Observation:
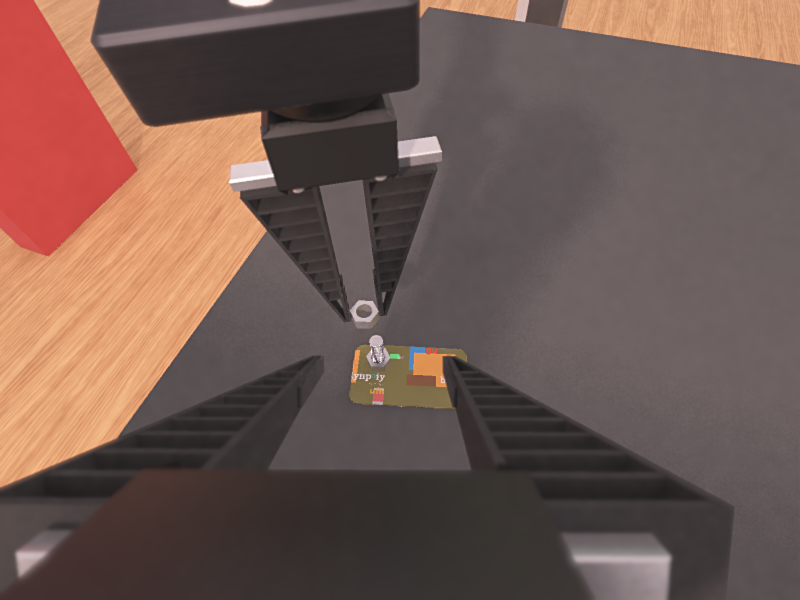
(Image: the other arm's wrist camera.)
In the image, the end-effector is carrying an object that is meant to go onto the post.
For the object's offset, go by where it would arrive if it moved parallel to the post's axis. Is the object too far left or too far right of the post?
left
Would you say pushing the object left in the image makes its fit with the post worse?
Yes
